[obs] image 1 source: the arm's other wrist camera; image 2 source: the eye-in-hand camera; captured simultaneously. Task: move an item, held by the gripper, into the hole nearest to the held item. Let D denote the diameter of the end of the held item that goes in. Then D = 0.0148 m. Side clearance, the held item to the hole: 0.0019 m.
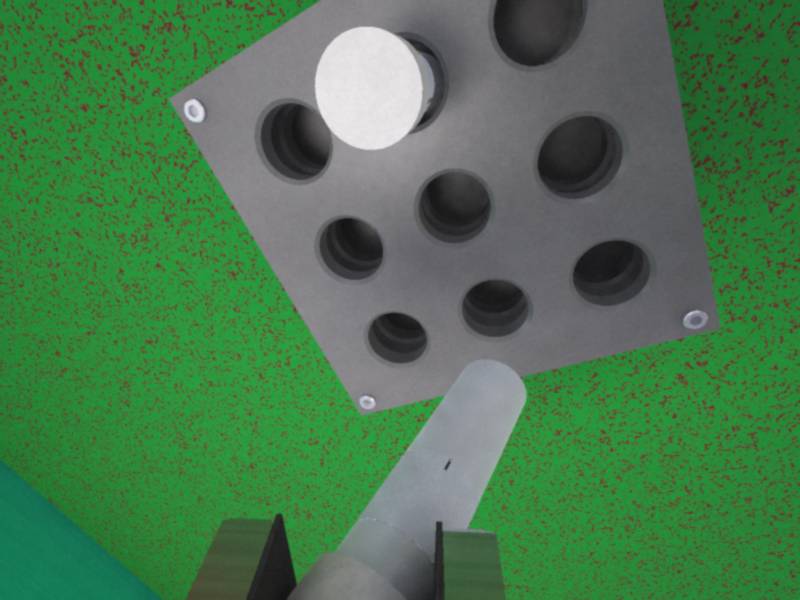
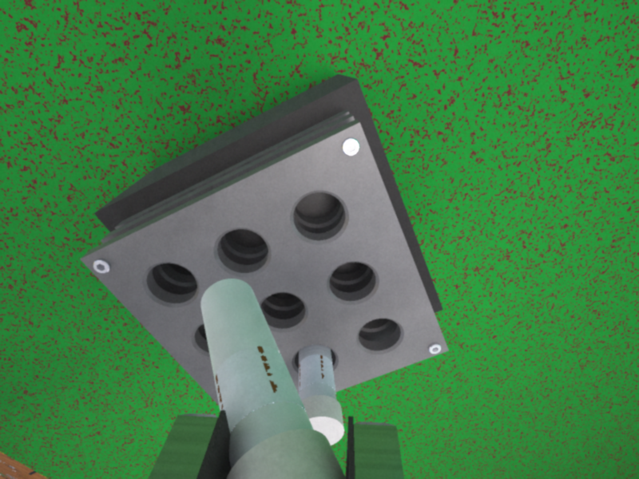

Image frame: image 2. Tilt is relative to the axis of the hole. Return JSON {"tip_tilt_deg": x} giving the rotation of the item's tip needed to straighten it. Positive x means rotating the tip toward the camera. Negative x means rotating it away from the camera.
{"tip_tilt_deg": 8}
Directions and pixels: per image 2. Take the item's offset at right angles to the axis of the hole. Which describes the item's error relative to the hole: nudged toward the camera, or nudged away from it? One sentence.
It's nudged toward the camera.
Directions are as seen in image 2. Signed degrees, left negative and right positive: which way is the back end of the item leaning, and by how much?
+18°
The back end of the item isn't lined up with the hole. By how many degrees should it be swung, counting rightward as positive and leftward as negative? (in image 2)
-18°
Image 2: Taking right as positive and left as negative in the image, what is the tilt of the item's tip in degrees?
-18°
